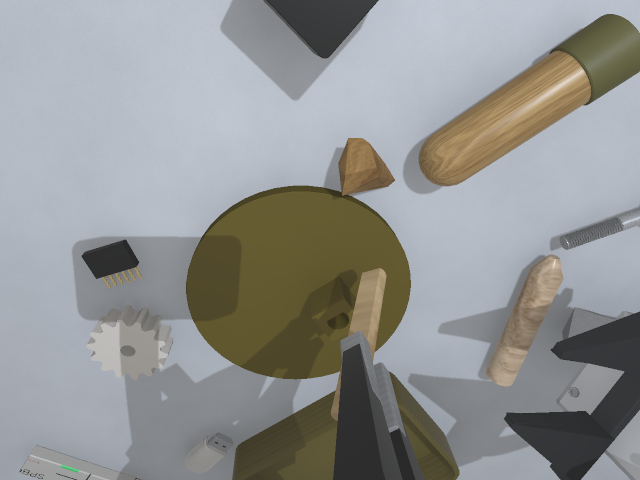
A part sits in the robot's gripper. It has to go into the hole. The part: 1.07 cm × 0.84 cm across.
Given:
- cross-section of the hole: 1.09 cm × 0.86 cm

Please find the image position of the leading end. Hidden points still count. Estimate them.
(374, 275)

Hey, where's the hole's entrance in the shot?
(338, 320)

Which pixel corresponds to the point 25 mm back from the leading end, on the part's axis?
(365, 319)

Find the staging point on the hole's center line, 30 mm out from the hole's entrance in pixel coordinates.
(346, 365)

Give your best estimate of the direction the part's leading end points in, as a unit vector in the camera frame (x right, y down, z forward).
[0.23, -0.63, 0.74]

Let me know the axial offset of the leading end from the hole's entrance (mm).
8 mm

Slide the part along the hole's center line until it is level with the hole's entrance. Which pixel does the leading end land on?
(370, 266)

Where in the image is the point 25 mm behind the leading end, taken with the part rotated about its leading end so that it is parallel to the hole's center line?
(387, 309)

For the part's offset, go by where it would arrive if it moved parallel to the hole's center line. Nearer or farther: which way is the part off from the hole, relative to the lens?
Nearer

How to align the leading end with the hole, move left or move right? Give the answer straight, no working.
Left

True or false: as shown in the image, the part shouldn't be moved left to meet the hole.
False

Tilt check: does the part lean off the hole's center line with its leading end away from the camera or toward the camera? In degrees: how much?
Toward, 9°

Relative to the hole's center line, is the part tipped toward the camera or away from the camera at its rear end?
Away

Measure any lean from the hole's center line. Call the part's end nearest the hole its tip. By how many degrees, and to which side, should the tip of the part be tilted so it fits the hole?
21° to the left

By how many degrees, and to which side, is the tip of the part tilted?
21° to the right
